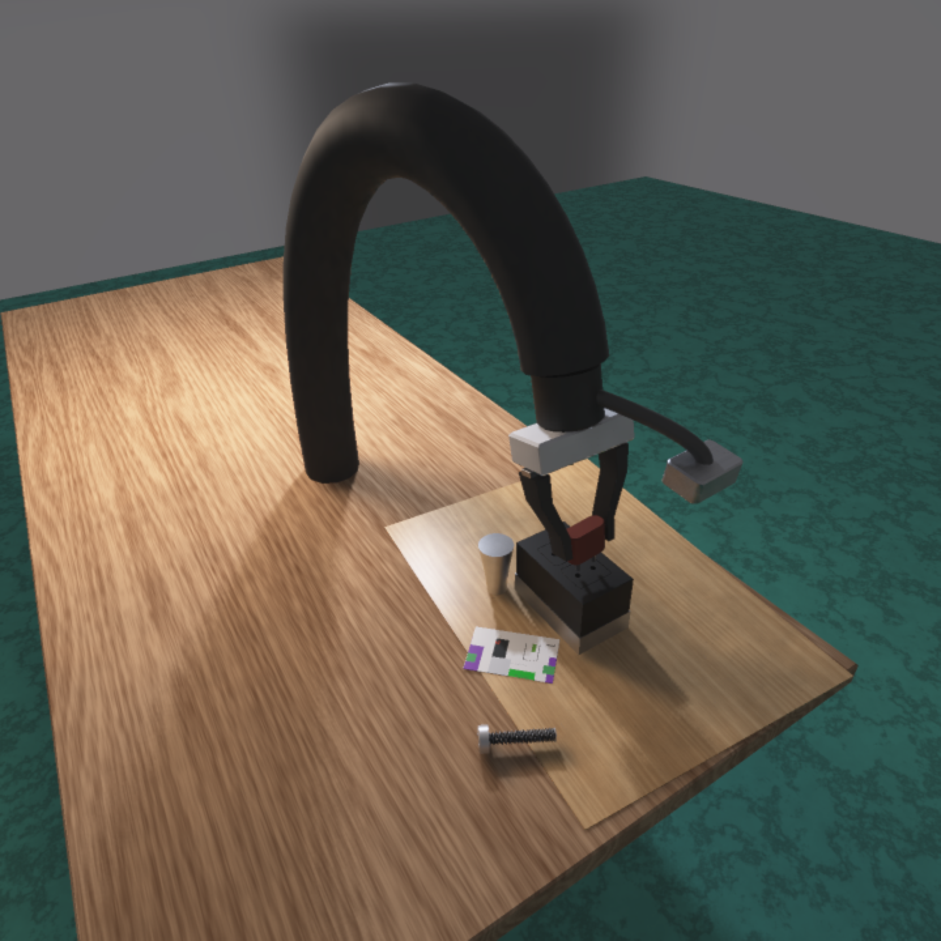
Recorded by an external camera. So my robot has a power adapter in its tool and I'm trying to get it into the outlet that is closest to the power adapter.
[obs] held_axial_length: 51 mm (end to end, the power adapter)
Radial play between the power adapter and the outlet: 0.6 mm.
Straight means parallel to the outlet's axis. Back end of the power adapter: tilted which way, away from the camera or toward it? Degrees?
Toward the camera, 4°

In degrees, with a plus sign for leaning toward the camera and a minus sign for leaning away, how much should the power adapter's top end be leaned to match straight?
-4°

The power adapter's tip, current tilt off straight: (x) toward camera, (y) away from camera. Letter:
y

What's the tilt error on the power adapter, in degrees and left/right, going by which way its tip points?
5° right

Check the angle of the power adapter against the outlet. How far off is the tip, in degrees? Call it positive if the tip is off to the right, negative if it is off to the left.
+5°

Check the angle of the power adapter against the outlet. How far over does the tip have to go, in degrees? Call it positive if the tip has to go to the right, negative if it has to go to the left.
-5°
